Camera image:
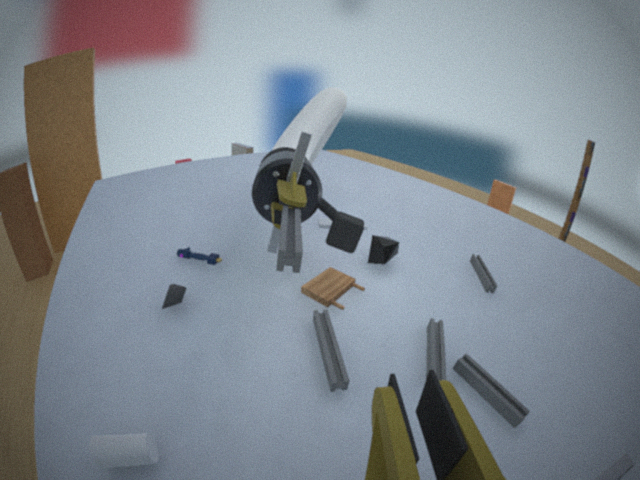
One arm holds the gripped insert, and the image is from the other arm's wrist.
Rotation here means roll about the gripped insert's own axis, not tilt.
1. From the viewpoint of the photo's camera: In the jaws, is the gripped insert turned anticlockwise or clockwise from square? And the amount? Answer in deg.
Anticlockwise, 8.9 degrees

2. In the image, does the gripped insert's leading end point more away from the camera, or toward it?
Toward

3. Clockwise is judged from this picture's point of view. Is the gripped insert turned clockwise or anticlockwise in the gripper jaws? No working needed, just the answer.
Anticlockwise

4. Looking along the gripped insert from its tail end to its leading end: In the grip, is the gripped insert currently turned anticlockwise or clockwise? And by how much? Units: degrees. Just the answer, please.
Clockwise, 8.9 degrees
